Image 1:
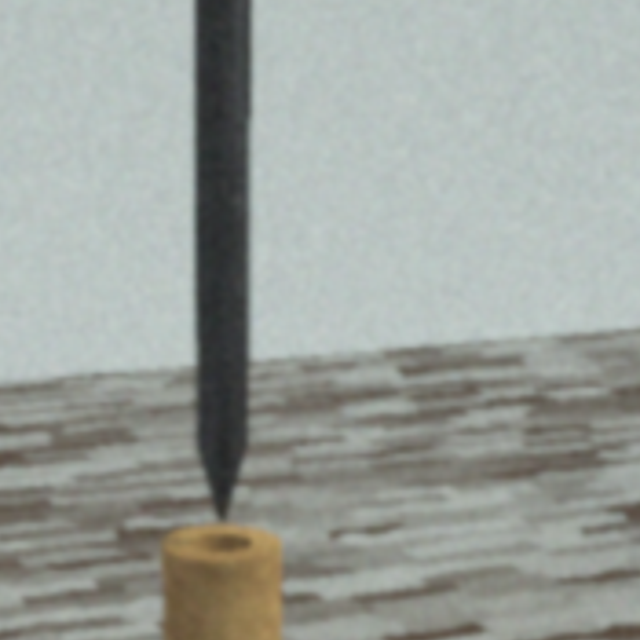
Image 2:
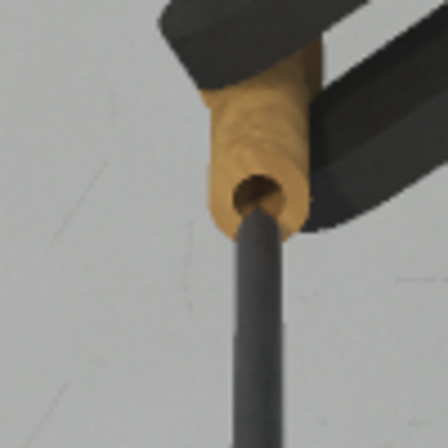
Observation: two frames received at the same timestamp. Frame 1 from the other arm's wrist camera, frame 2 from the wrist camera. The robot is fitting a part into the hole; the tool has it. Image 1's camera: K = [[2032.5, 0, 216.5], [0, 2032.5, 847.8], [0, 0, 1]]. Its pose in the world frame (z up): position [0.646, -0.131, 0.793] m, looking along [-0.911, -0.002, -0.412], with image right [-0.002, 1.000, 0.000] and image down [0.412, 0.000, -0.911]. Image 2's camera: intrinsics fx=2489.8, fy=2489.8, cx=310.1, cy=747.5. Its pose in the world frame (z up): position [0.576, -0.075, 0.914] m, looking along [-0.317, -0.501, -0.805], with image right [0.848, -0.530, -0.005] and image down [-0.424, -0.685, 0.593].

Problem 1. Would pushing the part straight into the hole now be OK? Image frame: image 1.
Yes. It's lined up and straight, so guide it straight in.
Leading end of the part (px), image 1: (222, 520)
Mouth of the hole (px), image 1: (221, 542)
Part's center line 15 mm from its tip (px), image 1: (222, 241)
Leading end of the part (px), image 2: (259, 207)
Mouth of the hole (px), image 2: (259, 200)
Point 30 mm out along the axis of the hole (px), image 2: (258, 416)
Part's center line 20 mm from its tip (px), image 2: (258, 346)
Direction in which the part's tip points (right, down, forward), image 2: [-0.02, -0.58, 0.81]
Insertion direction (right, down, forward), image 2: [-0.02, -0.58, 0.81]
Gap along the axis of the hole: 1.3 mm
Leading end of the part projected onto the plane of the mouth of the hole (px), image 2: (259, 200)
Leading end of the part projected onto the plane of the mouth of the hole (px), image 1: (221, 542)
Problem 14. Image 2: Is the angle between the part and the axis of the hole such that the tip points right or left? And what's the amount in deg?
0°
